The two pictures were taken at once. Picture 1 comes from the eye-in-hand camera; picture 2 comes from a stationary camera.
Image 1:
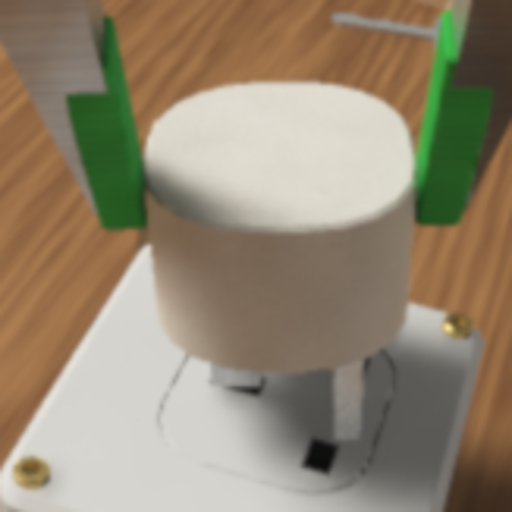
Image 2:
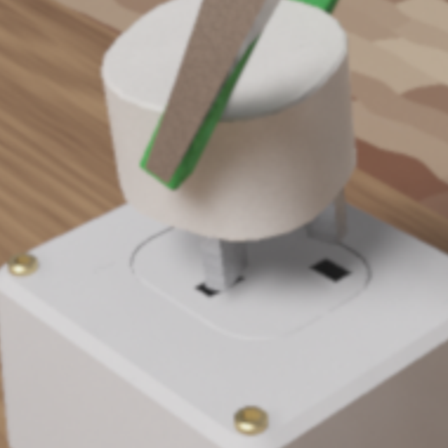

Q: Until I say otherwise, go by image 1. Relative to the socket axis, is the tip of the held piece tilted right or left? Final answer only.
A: right
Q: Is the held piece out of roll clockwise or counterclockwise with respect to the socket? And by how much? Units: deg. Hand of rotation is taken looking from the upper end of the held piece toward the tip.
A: 17° counterclockwise
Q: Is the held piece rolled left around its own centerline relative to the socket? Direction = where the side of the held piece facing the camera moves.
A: no
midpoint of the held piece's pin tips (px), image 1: [283, 379]
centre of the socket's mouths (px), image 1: [281, 393]
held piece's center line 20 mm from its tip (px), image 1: [282, 280]
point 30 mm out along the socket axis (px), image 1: [305, 246]
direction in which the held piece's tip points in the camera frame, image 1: [0.02, 0.74, 0.67]
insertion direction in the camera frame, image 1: [-0.11, 0.72, 0.68]
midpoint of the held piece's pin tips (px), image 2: [248, 252]
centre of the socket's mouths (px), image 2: [250, 266]
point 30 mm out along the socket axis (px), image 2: [248, 120]
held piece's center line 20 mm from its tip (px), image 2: [238, 162]
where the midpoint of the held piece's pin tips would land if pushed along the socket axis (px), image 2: [248, 266]
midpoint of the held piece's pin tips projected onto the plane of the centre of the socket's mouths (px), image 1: [281, 392]
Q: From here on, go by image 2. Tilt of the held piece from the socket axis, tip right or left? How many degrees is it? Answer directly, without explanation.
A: 5° right
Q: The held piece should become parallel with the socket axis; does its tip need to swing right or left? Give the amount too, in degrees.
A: 5° left
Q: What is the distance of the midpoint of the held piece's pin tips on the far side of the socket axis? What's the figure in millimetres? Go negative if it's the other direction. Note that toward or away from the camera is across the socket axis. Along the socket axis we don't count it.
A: 0.1
